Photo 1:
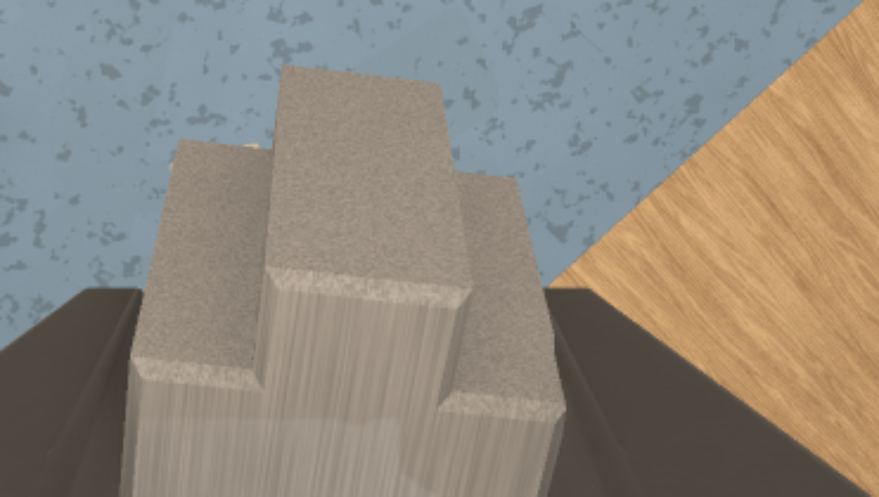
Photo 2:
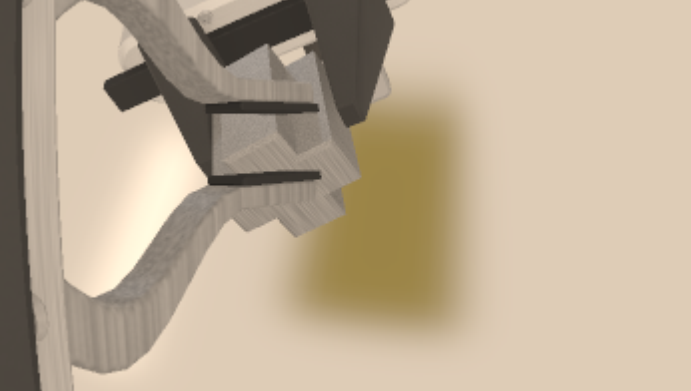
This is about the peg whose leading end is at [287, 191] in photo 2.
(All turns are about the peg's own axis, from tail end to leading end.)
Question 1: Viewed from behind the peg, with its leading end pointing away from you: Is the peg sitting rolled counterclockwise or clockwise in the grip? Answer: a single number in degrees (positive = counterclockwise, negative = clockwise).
-7

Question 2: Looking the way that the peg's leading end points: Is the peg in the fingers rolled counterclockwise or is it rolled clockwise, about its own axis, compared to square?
clockwise

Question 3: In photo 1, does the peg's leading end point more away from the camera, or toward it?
away

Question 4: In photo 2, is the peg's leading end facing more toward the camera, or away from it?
toward
